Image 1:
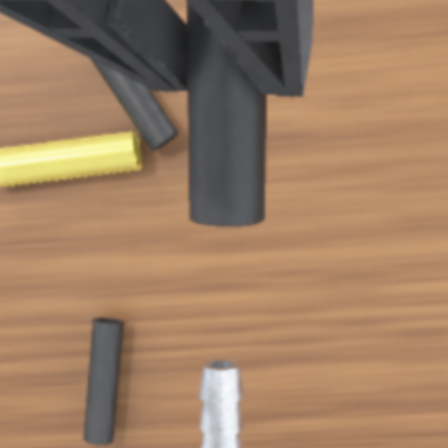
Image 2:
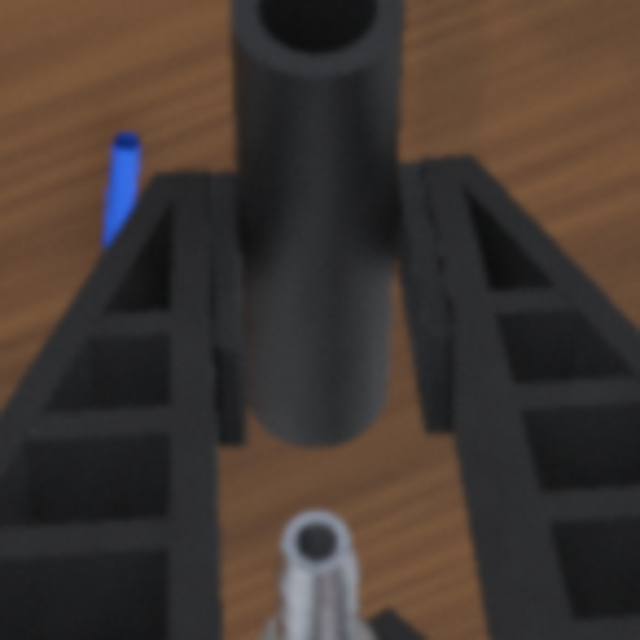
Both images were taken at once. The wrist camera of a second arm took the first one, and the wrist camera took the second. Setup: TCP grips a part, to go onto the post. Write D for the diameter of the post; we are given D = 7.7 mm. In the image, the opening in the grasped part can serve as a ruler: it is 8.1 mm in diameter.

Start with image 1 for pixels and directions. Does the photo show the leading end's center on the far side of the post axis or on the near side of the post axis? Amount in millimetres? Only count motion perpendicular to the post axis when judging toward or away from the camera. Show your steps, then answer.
Image 1: leading end at [226, 219], post at [221, 364]
Image 2: leading end at [316, 385], post at [316, 541]
Let g be the gap along the axis, d the offset away from image 1's camera, and s the offset to the right in image 1
s ≈ 0.8 mm
In image 1 it looks 22.5 mm out along the axis: 0.95 g + 0.33 d = 22.5
In image 2 it looks 12.2 mm out along the axis: 0.46 g + 0.79 d + 0.41 s = 12.2
Solving: g = 23.1 mm, d = 1.6 mm
=> 1.6 mm to the far side
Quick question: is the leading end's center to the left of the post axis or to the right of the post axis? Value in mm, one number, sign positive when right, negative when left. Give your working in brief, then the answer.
Leading end at [226, 219], post at [221, 364]
Gap along the axis ≈ 23.2 mm
Pushed straight on, it lands at [226, 361]
Its miss has a component of 4.9 px right
Scale that way ≈ 6.11 px/mm
Offset = 4.9 / 6.11 = 0.8 mm
=> 0.8
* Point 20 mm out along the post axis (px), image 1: [221, 242]
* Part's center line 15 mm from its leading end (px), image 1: [227, 118]
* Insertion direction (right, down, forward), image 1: [-0.02, 0.93, 0.37]
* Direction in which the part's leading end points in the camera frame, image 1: [-0.02, 0.93, 0.37]
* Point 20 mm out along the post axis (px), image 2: [316, 425]
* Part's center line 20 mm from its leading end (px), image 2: [317, 245]
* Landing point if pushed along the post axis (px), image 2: [316, 523]
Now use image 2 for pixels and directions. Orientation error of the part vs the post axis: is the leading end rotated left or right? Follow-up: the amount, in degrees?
0 degrees
